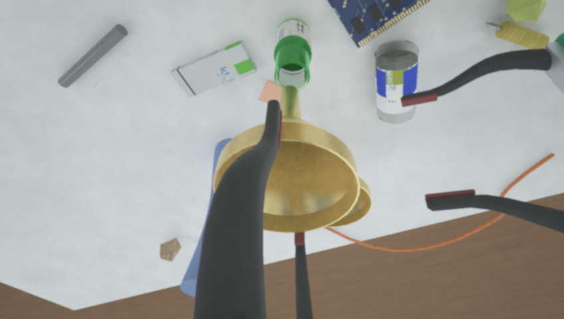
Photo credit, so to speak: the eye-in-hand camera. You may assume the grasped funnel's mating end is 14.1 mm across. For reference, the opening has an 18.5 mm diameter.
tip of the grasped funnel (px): [289, 93]
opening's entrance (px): [292, 77]
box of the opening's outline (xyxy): [277, 63, 306, 90]
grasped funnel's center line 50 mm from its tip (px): [287, 149]
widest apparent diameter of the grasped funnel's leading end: 18 px
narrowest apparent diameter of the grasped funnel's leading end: 16 px
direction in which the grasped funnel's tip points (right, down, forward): [0.02, -0.70, 0.71]
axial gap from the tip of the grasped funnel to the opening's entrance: 9.4 mm
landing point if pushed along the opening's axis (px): [289, 85]
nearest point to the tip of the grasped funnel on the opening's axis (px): [291, 85]
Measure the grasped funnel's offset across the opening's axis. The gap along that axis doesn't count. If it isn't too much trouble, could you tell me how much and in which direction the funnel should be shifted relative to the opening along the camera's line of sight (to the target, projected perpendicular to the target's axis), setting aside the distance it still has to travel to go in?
5.8 mm toward the camera
